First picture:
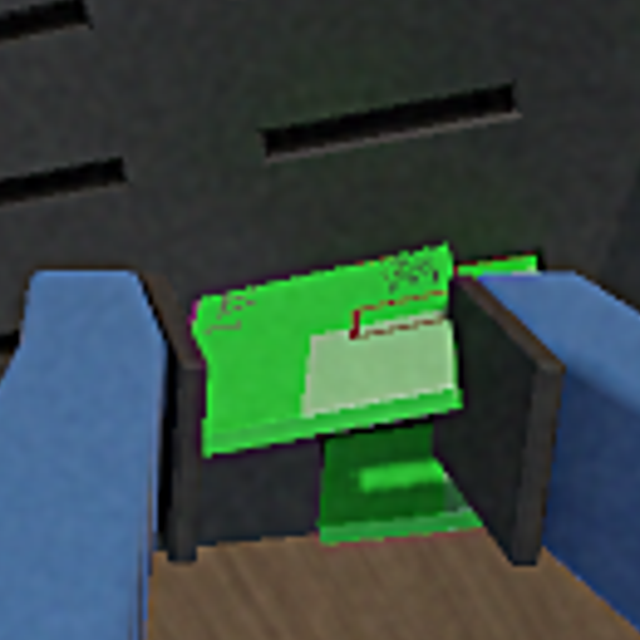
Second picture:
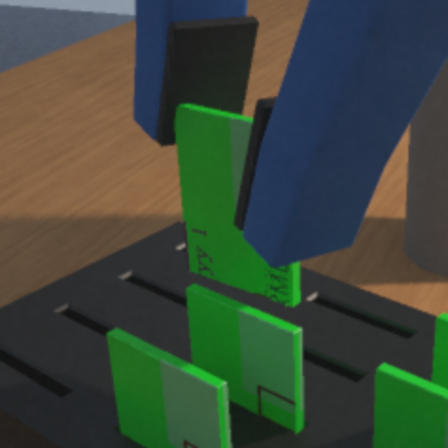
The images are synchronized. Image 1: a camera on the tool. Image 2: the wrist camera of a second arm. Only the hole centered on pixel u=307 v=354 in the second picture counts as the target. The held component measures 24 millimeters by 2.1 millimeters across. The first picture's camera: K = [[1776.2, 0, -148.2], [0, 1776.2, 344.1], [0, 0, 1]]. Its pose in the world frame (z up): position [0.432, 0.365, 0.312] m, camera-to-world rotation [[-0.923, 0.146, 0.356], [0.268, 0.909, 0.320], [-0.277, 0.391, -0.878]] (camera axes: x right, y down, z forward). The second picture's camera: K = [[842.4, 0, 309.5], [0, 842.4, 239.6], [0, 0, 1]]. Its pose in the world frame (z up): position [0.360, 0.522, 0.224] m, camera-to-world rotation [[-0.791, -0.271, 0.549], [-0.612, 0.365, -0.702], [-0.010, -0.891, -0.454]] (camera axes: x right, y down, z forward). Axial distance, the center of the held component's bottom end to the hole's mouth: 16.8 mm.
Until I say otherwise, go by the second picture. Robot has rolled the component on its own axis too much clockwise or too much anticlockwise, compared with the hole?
anticlockwise
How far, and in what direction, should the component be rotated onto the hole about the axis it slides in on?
4 degrees clockwise
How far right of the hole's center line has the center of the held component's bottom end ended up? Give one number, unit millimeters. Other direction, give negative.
-11.8
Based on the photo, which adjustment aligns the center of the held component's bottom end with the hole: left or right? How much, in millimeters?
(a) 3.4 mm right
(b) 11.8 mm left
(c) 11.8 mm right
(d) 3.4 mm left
c
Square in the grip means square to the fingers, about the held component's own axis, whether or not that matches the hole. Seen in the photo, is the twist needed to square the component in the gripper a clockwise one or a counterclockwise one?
It's a clockwise twist.
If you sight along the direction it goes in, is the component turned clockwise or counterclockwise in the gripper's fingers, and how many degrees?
Counterclockwise, 20 degrees
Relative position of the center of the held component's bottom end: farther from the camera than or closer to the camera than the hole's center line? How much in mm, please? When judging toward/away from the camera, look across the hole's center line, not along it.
closer, 2.3 mm
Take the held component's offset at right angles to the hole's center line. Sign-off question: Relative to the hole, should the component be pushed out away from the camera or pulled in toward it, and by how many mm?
Out away from the camera, 2.3 mm
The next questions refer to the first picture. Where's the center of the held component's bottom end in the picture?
[320, 282]
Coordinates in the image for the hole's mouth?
[385, 124]
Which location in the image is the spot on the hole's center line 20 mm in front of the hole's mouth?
[382, 186]
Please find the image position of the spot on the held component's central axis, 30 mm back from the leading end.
[303, 416]
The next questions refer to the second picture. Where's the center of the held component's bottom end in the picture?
[241, 286]
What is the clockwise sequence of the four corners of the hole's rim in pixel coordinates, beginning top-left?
[255, 335], [263, 330], [364, 373], [356, 380]
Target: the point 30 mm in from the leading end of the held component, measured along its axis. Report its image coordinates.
[233, 127]
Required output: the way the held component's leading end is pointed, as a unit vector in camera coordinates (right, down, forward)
[0.01, 0.89, 0.45]
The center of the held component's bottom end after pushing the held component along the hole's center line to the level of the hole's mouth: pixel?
[246, 363]
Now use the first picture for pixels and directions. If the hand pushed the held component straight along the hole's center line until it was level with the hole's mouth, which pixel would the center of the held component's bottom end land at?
[327, 224]
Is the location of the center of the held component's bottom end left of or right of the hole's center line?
left
